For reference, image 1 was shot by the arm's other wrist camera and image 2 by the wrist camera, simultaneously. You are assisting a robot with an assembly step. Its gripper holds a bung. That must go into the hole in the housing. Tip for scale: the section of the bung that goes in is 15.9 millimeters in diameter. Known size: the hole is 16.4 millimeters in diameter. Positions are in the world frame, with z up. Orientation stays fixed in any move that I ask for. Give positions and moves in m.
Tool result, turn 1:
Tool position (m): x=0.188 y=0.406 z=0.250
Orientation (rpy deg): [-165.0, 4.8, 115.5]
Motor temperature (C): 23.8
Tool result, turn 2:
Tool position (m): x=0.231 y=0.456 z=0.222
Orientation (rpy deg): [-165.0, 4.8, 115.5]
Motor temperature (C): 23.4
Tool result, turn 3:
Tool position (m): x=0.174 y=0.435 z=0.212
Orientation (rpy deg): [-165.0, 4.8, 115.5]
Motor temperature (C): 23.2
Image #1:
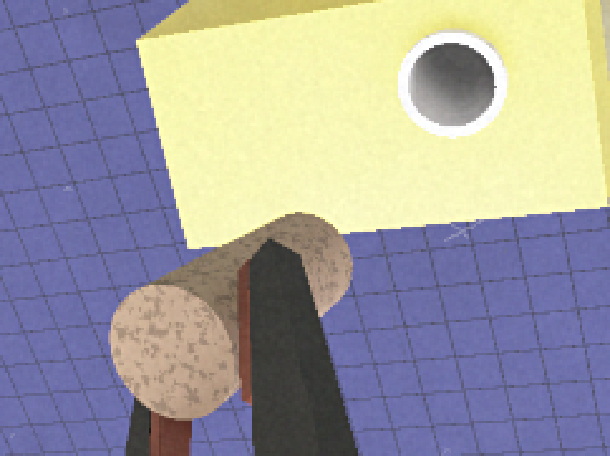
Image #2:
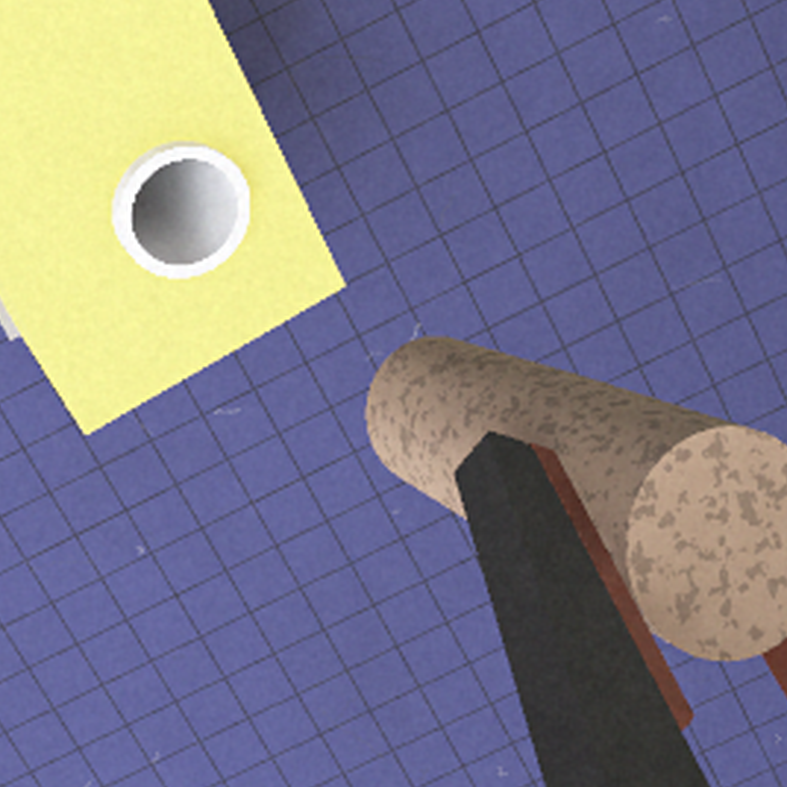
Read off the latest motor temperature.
23.2 C
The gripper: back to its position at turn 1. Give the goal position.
x=0.188 y=0.406 z=0.250
